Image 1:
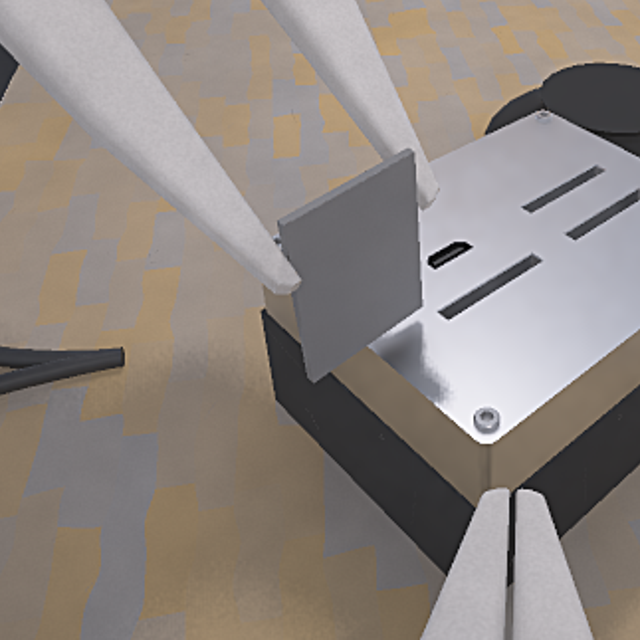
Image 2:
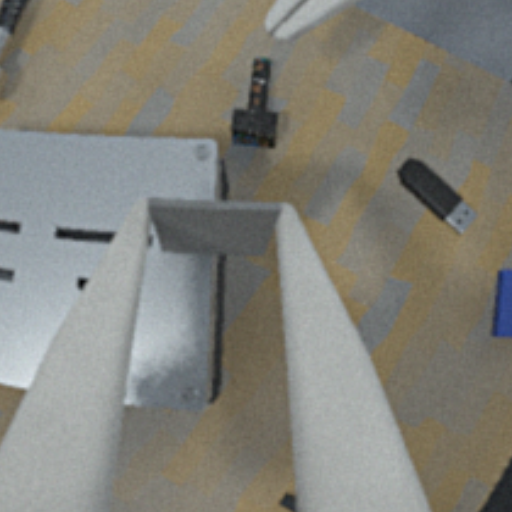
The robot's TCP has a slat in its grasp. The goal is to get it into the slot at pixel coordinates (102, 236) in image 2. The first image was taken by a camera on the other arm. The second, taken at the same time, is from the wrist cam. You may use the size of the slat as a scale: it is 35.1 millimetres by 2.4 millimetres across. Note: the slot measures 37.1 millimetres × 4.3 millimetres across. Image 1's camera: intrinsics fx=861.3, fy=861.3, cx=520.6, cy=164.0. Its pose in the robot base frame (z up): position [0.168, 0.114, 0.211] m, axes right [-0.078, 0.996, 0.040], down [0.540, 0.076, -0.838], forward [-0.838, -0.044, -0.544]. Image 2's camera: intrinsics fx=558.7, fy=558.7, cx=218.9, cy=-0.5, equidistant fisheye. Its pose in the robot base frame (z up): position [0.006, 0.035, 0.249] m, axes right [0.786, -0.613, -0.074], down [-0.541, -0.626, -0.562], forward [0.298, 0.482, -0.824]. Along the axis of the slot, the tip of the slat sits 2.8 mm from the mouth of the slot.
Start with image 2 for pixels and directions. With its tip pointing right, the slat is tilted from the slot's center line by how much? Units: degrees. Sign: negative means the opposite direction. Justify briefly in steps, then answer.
Tip at (212, 251)
50 mm back along its center line: (214, 209)
If it were straight, that would be at (196, 224)
The difference has a component of 17.4 px right
At about 3.76 px/mm, that's 17.4 / 3.76 = 4.6 mm
Its tail end leans asin(4.6 / 50) = 5° that way, so its tip points left
Answer: -5
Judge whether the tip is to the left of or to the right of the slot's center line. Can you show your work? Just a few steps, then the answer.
Tip at (212, 251), slot at (102, 236)
Gap along the axis ≈ 2.8 mm
Pushed straight in, it lands at (213, 252)
Its miss has a component of 112.1 px right
Scale that way ≈ 2.75 px/mm
Offset = 112.1 / 2.75 = 40.8 mm
Answer: right
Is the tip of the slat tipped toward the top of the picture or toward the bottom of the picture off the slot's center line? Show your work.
Tip at (212, 251)
50 mm back along its center line: (214, 209)
If it were straight, that would be at (196, 224)
The difference has a component of 15.4 px toward the top of the picture
At about 3.6 px/mm, that's 15.4 / 3.6 = 4.3 mm
Its tail end leans asin(4.3 / 50) = 5° that way, so its tip points toward the bottom of the picture
Answer: down
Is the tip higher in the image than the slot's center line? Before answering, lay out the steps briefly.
Tip at (212, 251), slot at (102, 236)
Gap along the axis ≈ 2.8 mm
Pushed straight in, it lands at (213, 252)
Its miss has a component of 13.8 px toward the bottom of the picture
Scale that way ≈ 2.68 px/mm
Offset = 13.8 / 2.68 = 5.1 mm
Answer: no
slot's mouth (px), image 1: (492, 284)
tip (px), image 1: (367, 341)
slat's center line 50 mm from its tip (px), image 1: (350, 197)
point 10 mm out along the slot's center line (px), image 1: (493, 257)
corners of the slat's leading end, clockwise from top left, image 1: (307, 378), (417, 302), (422, 307), (313, 384)
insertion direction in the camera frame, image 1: [-0.04, 0.84, 0.54]
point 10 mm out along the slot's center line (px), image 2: (94, 231)
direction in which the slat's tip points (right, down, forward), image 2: [-0.02, 0.63, 0.77]
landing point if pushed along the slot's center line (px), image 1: (368, 349)
